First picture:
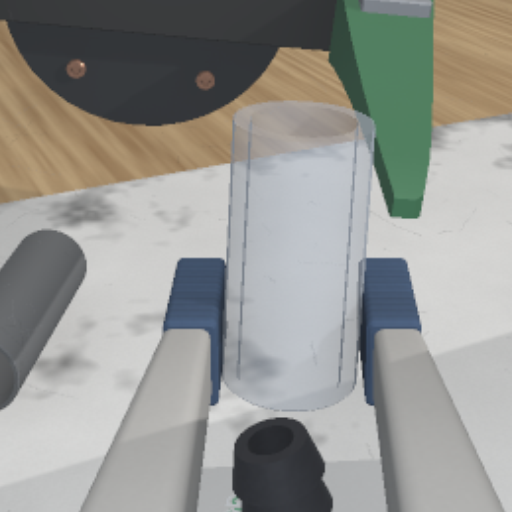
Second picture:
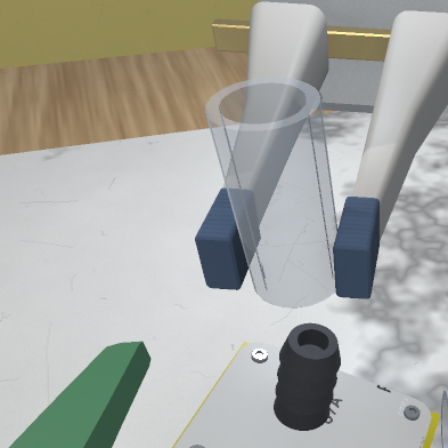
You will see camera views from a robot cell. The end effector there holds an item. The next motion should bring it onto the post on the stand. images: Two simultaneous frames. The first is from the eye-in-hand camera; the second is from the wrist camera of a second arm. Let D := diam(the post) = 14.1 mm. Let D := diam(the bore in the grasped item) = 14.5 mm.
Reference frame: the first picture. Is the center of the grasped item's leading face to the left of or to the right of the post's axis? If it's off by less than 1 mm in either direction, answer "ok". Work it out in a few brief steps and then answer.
Leading end at (288, 374), post at (270, 440)
Gap along the axis ≈ 12.6 mm
Pushed straight on, it lands at (306, 453)
Its miss has a component of 32.1 px right
Scale that way ≈ 6.93 px/mm
Offset = 32.1 / 6.93 = 4.6 mm
=> Right

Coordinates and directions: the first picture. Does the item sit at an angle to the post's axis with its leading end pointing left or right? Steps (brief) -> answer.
Leading end at (288, 374)
30 mm back along its center line: (301, 171)
If it were straight, that would be at (244, 176)
The difference has a component of 56.3 px right
At about 7.44 px/mm, that's 56.3 / 7.44 = 7.6 mm
Its back end leans asin(7.6 / 30) = 15° that way, so its leading end points left
=> Left

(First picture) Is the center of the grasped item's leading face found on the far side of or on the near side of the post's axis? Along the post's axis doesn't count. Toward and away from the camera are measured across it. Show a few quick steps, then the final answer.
The first picture: leading end at (288, 374), post at (270, 440)
The second picture: leading end at (298, 278), post at (313, 340)
Let g be the gap along the axis, d the offset away from the first picture's camera, and s the offset to the right in the first picture
s ≈ 4.6 mm
In the first picture it looks 7.6 mm out along the axis: 0.84 g + 0.54 d - 0.01 s = 7.6
In the second picture it looks 12.4 mm out along the axis: 0.69 g - 0.72 d - 0.06 s = 12.4
Solving: g = 12.6 mm, d = -5.5 mm
=> Near side

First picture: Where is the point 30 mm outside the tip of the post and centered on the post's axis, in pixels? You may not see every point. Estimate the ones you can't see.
(227, 254)

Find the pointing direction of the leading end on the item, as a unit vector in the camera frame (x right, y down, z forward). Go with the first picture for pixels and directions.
[-0.06, 0.98, 0.20]

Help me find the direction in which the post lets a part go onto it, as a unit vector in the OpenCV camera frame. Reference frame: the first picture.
[0.20, 0.96, 0.21]

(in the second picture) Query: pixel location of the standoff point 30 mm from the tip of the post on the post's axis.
(331, 230)

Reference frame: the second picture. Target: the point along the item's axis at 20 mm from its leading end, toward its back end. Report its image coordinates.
(281, 194)

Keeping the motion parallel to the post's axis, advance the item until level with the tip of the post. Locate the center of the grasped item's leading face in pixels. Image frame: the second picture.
(293, 320)
